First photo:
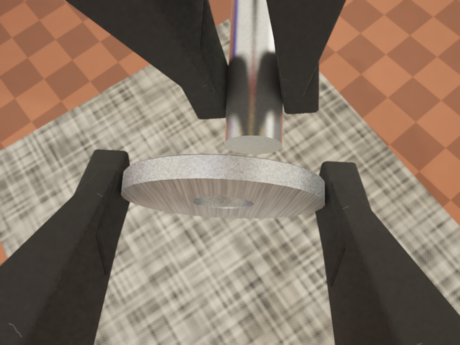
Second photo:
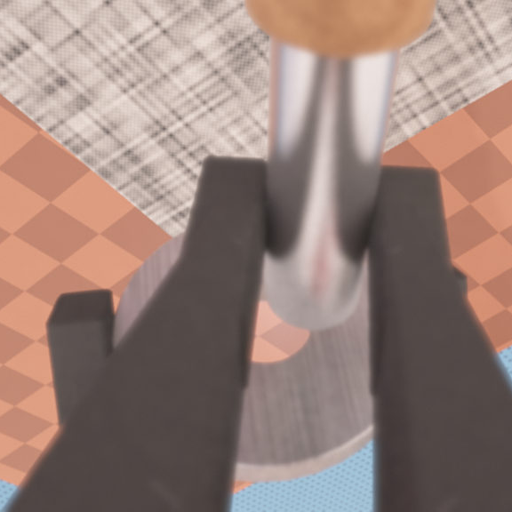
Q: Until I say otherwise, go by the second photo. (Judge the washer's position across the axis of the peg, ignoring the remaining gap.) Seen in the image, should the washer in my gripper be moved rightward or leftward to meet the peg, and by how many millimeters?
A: Rightward, 7.2 mm
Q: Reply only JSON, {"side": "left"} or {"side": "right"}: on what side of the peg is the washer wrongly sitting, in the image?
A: {"side": "left"}
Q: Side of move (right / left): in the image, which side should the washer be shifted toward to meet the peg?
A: Right
